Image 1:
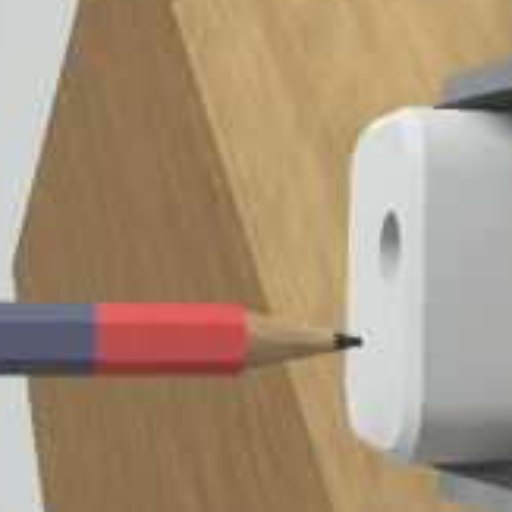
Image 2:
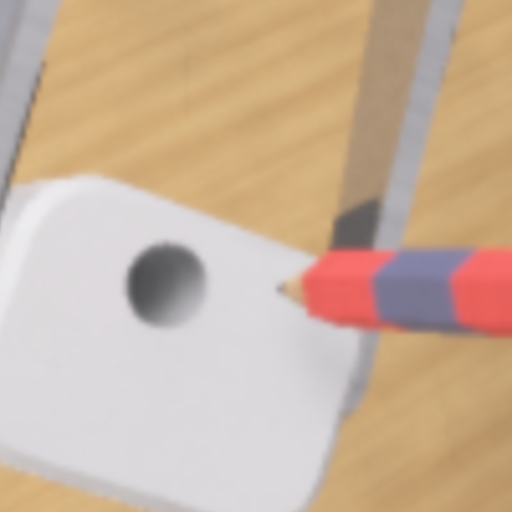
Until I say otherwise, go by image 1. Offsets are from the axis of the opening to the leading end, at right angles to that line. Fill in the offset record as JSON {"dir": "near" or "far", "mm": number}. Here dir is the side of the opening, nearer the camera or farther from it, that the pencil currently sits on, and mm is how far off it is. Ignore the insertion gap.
{"dir": "near", "mm": 3.2}
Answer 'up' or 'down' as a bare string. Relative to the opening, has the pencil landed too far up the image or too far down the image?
down
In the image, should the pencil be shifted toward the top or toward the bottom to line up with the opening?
Toward the top
